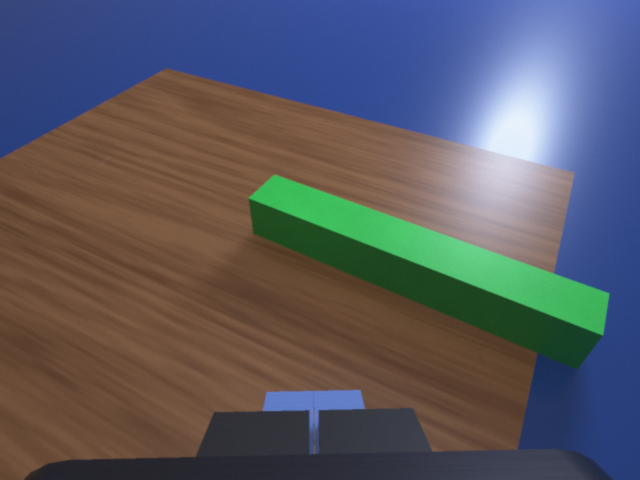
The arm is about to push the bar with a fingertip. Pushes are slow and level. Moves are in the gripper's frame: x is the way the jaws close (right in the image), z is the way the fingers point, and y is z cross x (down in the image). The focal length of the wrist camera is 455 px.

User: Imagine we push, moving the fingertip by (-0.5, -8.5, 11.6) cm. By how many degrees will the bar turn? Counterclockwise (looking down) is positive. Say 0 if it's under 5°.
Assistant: -31
